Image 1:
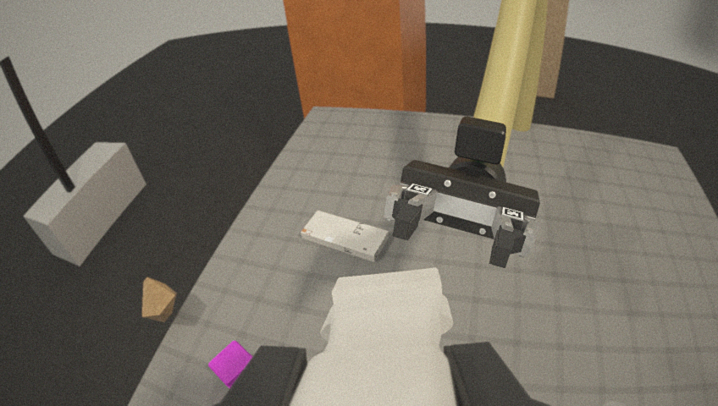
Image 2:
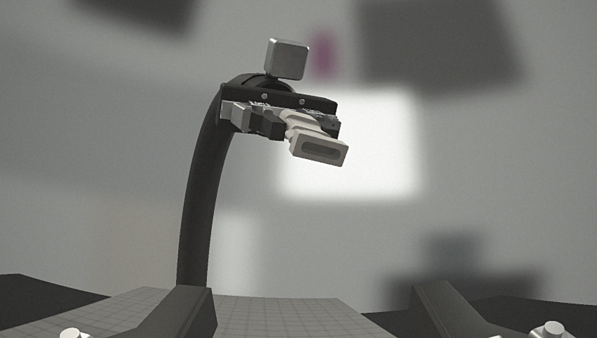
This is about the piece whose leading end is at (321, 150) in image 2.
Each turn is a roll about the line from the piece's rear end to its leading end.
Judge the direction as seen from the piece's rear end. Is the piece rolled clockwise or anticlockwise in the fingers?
anticlockwise
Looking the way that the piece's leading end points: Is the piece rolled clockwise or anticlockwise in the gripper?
anticlockwise
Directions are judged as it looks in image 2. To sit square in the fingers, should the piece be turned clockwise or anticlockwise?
anticlockwise
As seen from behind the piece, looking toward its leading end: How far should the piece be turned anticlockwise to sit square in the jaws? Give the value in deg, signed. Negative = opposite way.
-7
